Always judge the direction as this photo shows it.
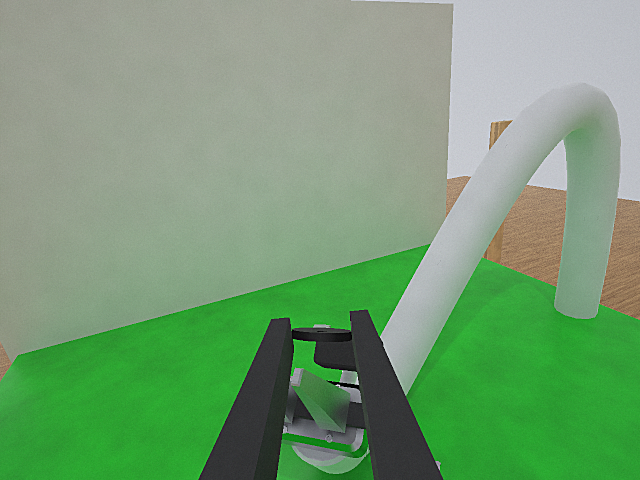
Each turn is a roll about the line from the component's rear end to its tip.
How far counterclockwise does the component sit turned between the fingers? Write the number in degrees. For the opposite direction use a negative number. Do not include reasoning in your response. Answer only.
-8
